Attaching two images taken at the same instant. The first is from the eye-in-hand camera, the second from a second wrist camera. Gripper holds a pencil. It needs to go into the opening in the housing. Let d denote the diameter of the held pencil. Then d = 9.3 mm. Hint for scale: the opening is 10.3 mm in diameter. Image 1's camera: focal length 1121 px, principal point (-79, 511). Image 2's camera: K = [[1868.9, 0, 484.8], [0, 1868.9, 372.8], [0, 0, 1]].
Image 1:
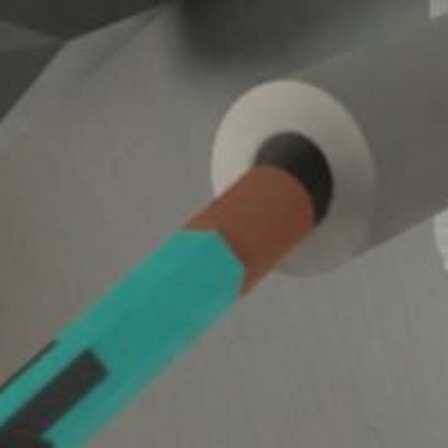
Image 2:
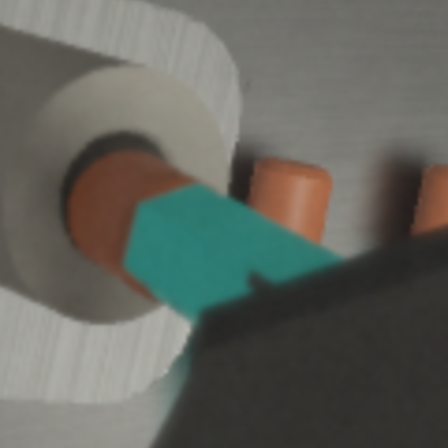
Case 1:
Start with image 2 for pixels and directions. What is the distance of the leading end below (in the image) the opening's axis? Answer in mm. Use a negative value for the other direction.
0.7

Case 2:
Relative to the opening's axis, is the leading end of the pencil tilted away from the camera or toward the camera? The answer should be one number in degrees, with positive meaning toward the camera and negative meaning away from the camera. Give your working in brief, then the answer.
Leading end at (122, 208)
20 mm back along its center line: (224, 269)
If it were straight, that would be at (283, 269)
The difference has a component of 49.8 px toward the camera
At about 11.26 px/mm, that's 49.8 / 11.26 = 4.4 mm
Its tail end leans asin(4.4 / 20) = 13° that way, so its leading end points away from the camera
Final answer: -13

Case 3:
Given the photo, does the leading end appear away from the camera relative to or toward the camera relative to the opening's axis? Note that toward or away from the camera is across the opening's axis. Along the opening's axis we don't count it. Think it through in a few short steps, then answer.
Image 2: leading end at (122, 208), opening at (121, 197)
Image 1: leading end at (279, 201), opening at (288, 182)
Let g be the gap along the axis, d the offset away from image 2's camera, and s the offset downward in image 2
s ≈ 0.7 mm
In image 2 it looks 0.4 mm out along the axis: 0.58 g + 0.81 d = 0.4
In image 1 it looks 1.5 mm out along the axis: 0.65 g - 0.39 d - 0.65 s = 1.5
Solving: g = 2.3 mm, d = -1.2 mm
Final answer: Toward

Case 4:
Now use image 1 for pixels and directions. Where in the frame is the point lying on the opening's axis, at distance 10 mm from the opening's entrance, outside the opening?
(225, 211)

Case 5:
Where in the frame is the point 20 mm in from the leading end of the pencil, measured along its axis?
(161, 308)

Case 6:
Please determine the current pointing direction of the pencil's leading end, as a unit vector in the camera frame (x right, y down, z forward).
[0.69, -0.62, 0.36]

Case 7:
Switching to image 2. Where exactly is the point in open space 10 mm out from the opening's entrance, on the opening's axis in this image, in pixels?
(195, 225)

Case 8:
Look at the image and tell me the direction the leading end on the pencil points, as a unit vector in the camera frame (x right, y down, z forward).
[-0.50, -0.28, 0.82]

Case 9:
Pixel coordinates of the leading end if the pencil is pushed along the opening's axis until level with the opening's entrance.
(106, 201)

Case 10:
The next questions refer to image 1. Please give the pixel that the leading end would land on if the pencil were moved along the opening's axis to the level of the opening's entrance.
(293, 195)
